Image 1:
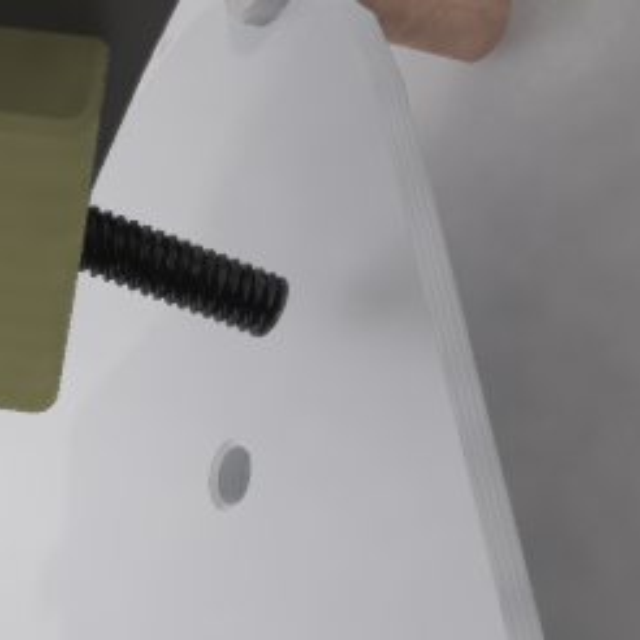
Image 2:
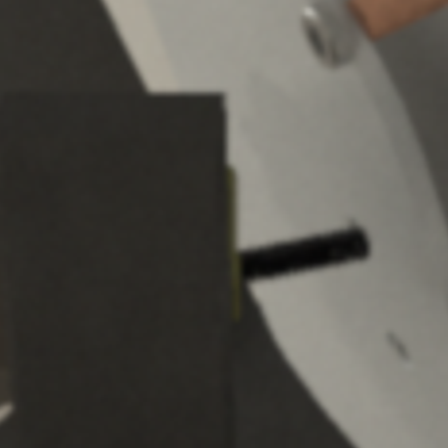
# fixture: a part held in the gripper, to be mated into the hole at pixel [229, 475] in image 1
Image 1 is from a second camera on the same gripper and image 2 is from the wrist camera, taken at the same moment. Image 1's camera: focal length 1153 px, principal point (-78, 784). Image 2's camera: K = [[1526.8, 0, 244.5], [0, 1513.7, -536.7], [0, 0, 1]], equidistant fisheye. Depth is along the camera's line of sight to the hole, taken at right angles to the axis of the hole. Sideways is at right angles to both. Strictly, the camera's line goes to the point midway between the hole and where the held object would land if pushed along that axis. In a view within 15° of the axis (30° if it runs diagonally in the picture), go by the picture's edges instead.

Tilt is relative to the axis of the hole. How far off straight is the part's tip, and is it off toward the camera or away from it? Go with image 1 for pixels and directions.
11°, toward the camera
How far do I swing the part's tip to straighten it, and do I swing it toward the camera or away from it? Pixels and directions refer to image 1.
11°, away from the camera
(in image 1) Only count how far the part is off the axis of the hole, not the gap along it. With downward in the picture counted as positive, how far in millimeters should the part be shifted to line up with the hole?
+11.1 mm
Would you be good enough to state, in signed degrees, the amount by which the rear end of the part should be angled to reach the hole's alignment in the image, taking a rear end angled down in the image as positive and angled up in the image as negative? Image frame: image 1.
+11°
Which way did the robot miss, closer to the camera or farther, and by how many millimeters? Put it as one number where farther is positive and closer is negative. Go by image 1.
-6.0 mm
